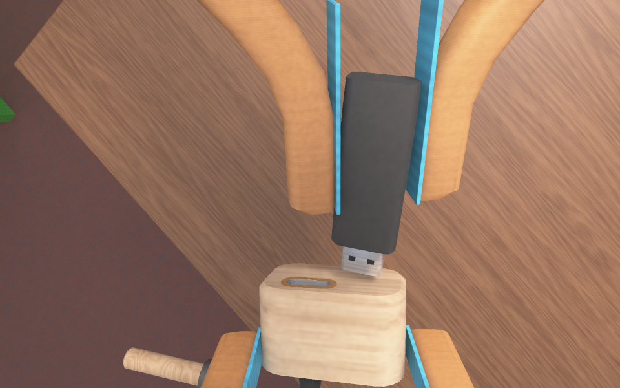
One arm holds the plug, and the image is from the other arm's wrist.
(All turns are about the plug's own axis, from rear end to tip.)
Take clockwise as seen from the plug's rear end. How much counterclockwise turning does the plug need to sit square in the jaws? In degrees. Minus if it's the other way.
+25
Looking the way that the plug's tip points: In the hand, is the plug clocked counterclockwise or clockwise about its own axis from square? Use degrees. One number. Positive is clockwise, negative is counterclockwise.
+25
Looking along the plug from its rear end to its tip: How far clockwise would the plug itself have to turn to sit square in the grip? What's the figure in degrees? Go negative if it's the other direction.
-25
